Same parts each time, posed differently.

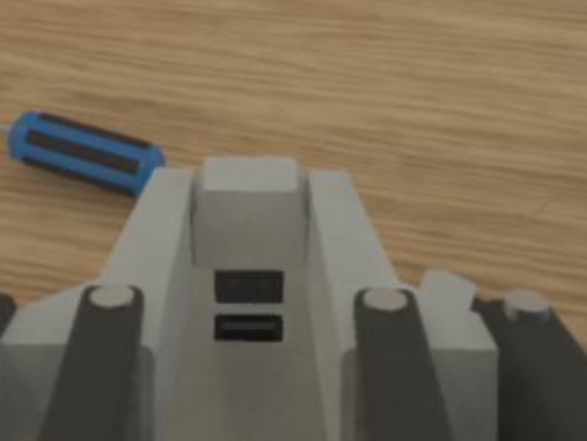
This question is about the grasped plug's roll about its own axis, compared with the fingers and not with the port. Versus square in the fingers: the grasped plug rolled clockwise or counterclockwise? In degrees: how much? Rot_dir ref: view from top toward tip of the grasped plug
0°

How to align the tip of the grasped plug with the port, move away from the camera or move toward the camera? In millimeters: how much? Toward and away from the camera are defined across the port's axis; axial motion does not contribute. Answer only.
0 mm
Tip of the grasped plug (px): (248, 292)

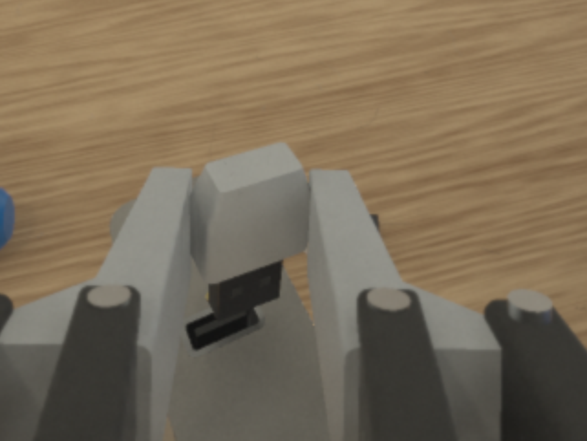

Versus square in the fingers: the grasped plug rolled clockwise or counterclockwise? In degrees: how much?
Counterclockwise, 26°
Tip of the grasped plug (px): (243, 300)

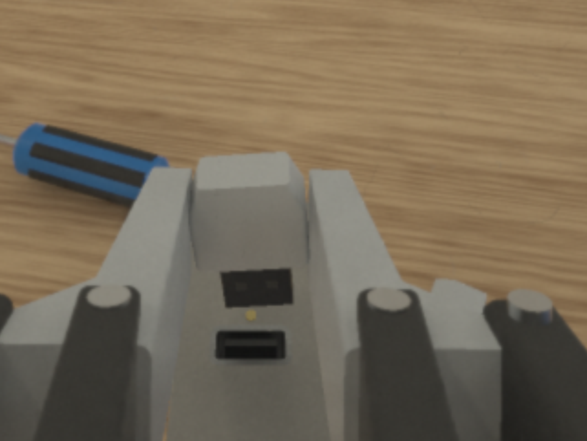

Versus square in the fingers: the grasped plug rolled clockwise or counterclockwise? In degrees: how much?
0°

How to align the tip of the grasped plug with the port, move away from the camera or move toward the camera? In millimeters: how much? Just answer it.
Toward, 2 mm
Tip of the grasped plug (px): (259, 295)

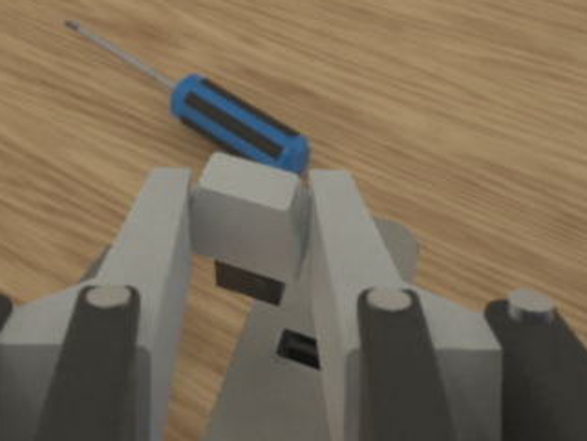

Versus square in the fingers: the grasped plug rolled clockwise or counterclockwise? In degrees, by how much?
Clockwise, 18°

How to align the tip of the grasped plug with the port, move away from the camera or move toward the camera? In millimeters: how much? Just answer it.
Toward, 4 mm
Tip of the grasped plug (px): (250, 285)

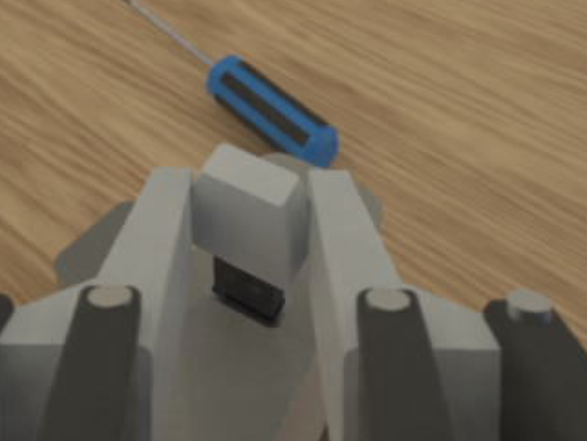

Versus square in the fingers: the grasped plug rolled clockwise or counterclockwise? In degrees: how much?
Clockwise, 28°

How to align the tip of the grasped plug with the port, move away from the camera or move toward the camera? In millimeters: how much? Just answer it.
0 mm
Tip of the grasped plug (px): (248, 292)

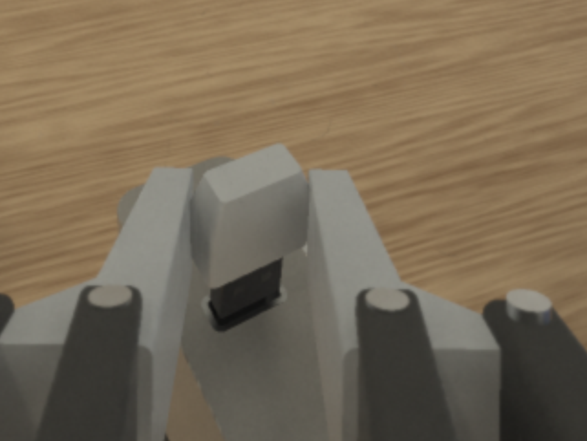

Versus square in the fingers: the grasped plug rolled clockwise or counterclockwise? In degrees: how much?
Counterclockwise, 30°

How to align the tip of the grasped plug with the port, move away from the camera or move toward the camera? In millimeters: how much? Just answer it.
0 mm
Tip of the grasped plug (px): (245, 294)

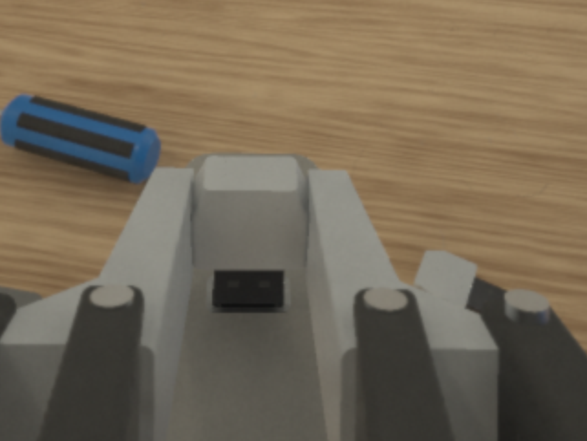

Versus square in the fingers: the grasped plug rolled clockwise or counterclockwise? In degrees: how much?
Counterclockwise, 1°

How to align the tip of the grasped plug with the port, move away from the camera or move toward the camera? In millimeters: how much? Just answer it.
0 mm
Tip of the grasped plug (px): (248, 292)

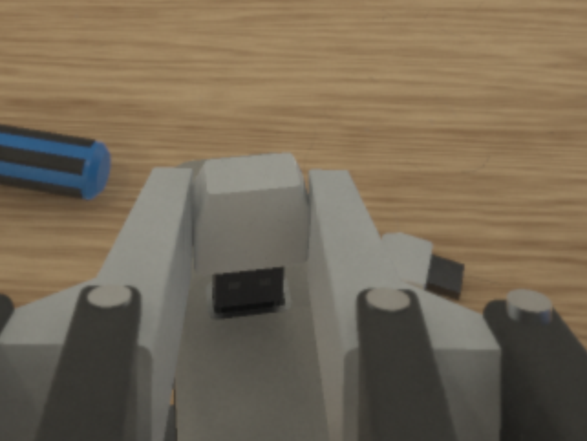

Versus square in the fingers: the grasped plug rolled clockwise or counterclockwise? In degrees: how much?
Counterclockwise, 8°

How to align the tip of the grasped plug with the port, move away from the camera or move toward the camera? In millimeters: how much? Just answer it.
0 mm
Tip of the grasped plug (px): (247, 292)
